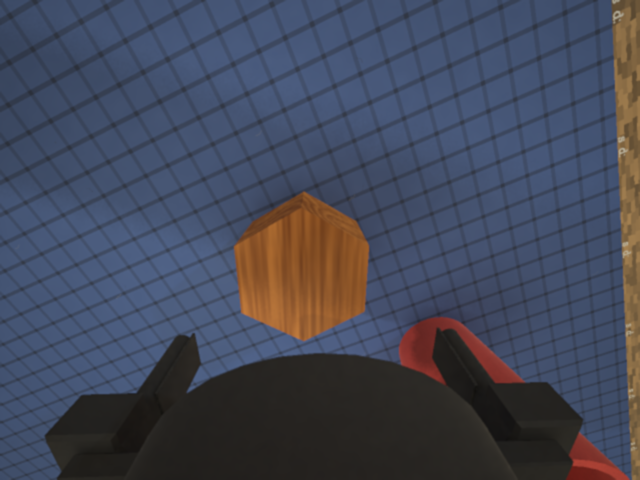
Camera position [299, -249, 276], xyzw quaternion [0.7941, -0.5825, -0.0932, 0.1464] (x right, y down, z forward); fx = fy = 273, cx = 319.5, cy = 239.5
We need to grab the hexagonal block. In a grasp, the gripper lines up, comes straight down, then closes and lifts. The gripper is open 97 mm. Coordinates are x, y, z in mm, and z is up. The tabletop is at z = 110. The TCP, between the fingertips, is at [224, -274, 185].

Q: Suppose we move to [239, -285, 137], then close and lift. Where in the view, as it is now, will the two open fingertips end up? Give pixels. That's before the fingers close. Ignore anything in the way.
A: [256, 271] and [427, 268]

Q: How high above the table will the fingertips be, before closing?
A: 27 mm

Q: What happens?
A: A finger hits the hexagonal block on the way in.

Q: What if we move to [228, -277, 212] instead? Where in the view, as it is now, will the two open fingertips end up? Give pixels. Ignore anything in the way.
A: [174, 401] and [481, 392]

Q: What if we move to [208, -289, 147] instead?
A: [247, 328] and [418, 324]

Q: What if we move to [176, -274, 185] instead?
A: [181, 429] and [388, 423]

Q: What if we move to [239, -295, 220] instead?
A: [231, 413] and [570, 403]
